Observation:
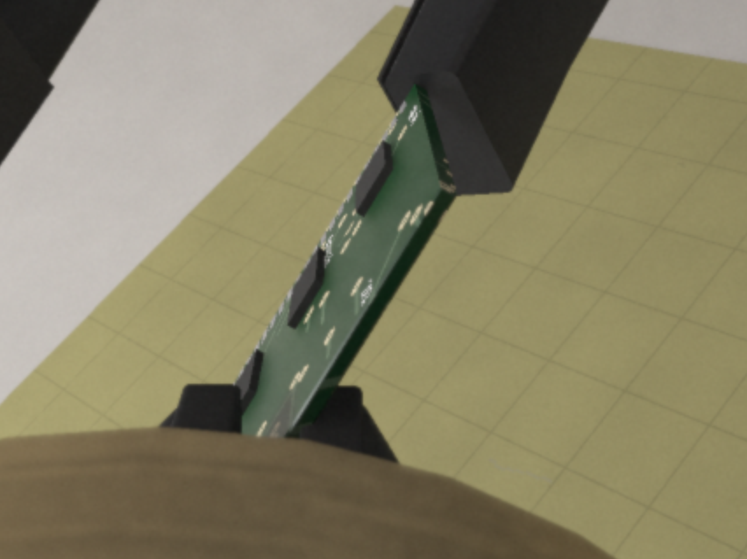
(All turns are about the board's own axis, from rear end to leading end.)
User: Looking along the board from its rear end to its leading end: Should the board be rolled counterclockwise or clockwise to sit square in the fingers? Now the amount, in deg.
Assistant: 30° counterclockwise
